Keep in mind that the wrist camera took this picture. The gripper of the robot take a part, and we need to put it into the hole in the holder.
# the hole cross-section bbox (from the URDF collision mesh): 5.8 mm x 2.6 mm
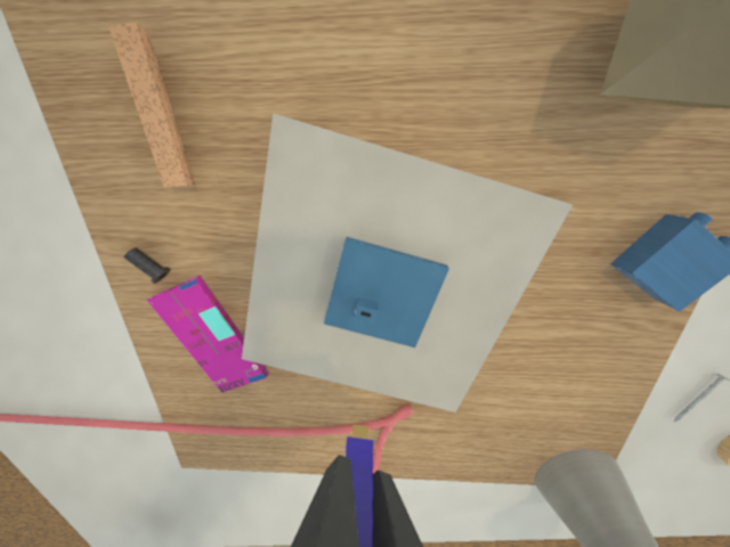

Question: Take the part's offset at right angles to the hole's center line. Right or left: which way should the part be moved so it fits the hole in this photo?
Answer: left

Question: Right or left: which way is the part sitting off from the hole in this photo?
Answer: right

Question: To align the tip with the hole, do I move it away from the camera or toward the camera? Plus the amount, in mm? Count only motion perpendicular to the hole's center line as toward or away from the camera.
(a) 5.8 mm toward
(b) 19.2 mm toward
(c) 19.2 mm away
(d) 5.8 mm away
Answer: a

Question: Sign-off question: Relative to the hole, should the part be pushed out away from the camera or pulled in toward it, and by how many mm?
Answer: In toward the camera, 5.8 mm
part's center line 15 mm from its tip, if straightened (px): (356, 475)

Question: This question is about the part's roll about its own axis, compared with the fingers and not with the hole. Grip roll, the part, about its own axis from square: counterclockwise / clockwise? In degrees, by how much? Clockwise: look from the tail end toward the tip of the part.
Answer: Hard to tell from this view: probably between 8 degrees clockwise and 25 degrees counterclockwise. A closer look or another angle would help.

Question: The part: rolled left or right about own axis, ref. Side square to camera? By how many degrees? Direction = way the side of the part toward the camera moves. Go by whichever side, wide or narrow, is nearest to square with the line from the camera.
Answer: Unclear from this view: probably between 5 degrees left and 27 degrees right. A closer look or another angle would help.
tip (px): (360, 427)
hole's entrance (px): (365, 314)
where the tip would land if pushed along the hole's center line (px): (367, 323)

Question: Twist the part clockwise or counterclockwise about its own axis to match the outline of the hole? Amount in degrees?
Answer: Can't tell exactly from this view: probably between 12 degrees clockwise and 21 degrees counterclockwise. I'd look again from closer, or from another side.
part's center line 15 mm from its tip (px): (357, 476)
